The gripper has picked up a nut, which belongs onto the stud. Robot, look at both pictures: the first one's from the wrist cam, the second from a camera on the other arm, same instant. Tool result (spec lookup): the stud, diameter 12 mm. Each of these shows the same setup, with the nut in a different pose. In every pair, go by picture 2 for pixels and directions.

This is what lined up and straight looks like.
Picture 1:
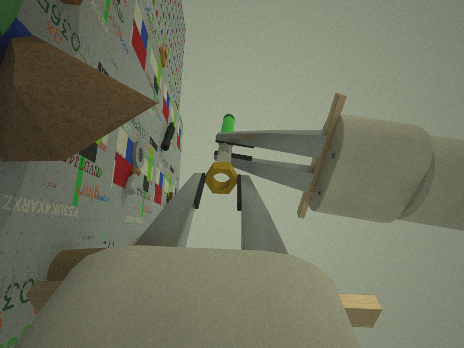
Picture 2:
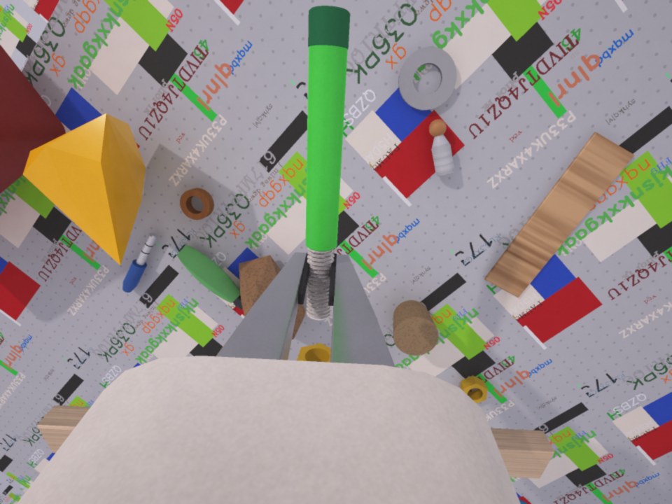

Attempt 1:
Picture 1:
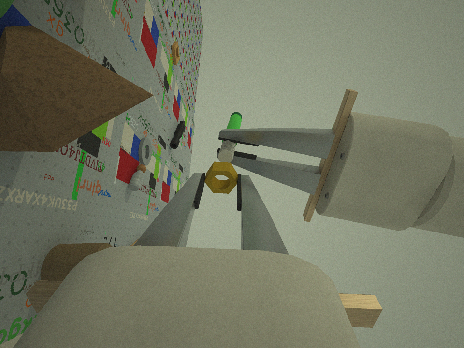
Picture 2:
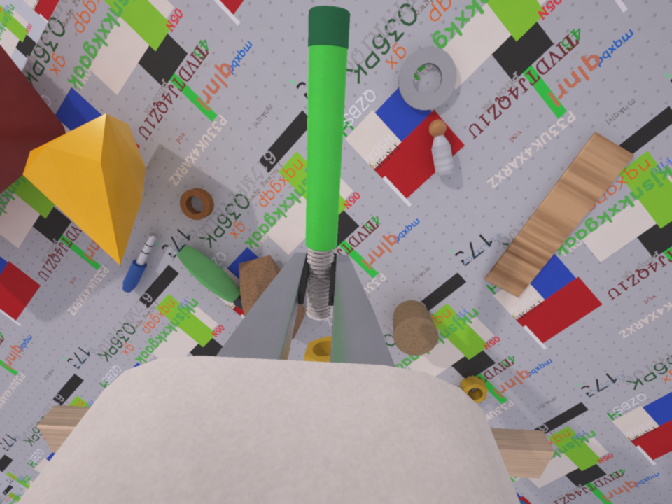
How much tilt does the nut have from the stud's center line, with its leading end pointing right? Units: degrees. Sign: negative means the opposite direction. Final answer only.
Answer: -9
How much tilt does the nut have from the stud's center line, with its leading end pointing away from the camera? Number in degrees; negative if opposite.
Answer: +2
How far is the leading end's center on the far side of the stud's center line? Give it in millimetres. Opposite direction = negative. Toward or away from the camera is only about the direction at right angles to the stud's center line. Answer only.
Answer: -0.5
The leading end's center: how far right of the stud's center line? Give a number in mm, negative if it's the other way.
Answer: +3.7
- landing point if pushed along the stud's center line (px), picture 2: [326, 314]
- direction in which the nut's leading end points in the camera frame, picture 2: [-0.11, -0.93, -0.36]
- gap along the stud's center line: 19.8 mm
